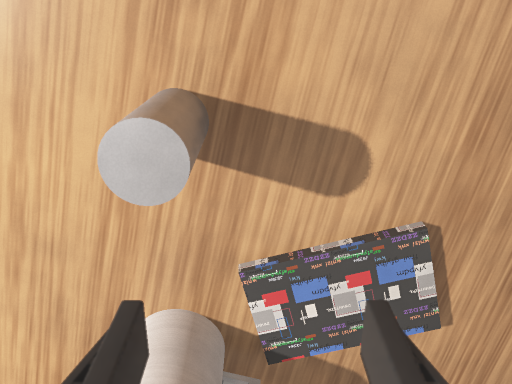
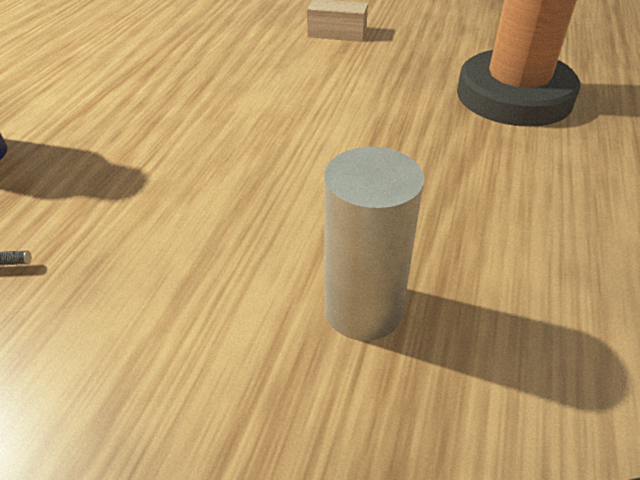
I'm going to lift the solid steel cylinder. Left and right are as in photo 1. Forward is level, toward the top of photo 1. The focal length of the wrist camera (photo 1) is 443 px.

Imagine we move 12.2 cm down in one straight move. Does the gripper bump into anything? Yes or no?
Yes
